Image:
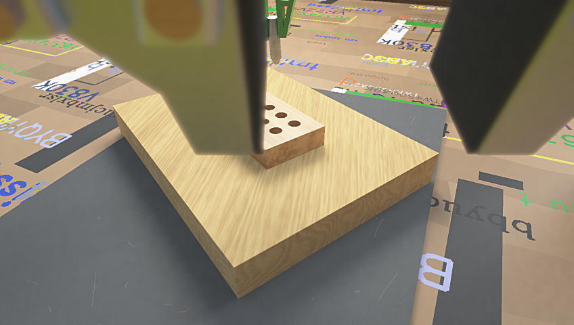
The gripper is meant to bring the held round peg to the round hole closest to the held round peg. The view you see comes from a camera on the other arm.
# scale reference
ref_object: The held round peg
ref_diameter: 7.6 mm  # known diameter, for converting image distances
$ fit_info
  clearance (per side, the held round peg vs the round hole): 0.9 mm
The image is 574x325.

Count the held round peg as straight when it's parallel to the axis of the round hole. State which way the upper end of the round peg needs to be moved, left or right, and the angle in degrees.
Right, 2 degrees

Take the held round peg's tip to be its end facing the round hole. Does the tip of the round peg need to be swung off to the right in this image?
No.

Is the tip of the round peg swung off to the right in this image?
Yes.

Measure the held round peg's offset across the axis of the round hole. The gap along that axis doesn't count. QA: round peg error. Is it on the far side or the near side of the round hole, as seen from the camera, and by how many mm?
Far side, 2.6 mm

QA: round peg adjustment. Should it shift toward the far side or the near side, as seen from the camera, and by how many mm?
Near side, 2.6 mm

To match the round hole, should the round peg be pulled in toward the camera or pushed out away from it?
Pulled in

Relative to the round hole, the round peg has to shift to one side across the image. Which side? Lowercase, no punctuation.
right

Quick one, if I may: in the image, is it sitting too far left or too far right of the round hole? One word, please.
left
